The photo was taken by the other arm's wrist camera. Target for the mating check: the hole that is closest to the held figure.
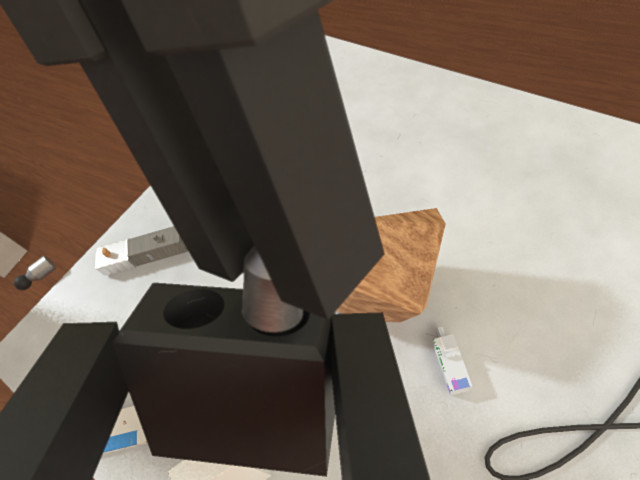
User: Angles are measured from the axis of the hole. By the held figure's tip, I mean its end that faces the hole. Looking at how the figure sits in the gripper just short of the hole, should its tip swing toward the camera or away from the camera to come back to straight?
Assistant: Its tip should swing 2° away from the camera.

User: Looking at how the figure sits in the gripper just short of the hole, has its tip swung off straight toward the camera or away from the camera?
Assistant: Its tip has swung 2° toward the camera.

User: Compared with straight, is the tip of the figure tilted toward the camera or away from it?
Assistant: The tip is tilted 2° toward the camera.

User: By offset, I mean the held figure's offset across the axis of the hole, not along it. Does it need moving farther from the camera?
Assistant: Yes.

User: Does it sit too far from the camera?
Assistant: No.

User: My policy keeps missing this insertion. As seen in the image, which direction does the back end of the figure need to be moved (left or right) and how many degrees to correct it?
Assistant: Left, 8 degrees

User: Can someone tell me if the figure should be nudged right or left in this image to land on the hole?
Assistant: It should be nudged right.
